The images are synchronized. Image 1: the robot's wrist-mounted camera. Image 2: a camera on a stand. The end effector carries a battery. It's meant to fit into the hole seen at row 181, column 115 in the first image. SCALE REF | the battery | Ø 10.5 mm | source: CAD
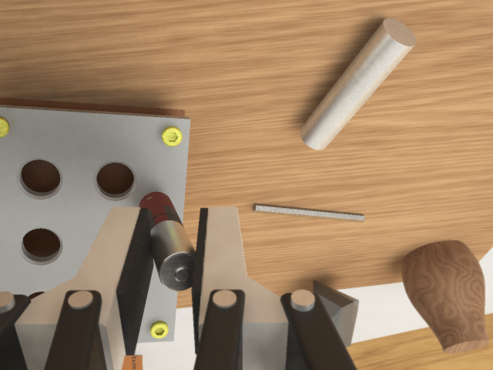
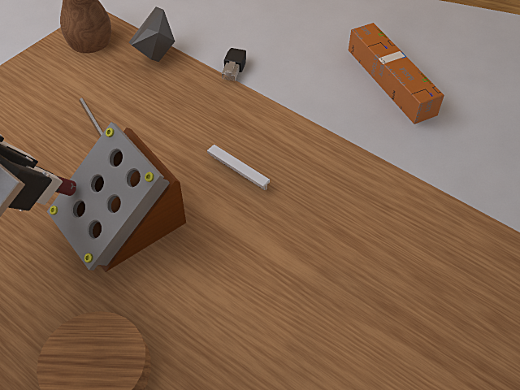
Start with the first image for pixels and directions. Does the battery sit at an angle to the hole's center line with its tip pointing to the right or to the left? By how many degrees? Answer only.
Left, 3°

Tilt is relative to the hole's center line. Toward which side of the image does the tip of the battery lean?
Left

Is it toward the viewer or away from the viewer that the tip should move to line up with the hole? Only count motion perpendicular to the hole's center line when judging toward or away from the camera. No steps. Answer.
Toward

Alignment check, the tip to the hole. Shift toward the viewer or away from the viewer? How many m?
Toward, 0.009 m

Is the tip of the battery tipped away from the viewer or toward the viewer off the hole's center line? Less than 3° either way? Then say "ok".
ok

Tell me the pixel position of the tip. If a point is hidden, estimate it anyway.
(155, 206)

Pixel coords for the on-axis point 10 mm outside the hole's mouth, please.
(115, 191)

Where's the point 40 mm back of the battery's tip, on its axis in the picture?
(178, 264)

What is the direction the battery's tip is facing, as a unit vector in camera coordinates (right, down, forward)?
[-0.29, -0.32, 0.90]

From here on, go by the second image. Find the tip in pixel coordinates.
(71, 188)

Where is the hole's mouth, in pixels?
(78, 208)

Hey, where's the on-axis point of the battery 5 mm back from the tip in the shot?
(65, 186)

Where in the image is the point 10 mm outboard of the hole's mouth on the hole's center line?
(67, 206)

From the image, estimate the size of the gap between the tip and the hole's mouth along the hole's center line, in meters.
0.003 m

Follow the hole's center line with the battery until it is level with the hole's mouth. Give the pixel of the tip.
(75, 189)

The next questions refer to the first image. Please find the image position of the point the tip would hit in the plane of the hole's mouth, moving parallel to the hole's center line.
(154, 203)
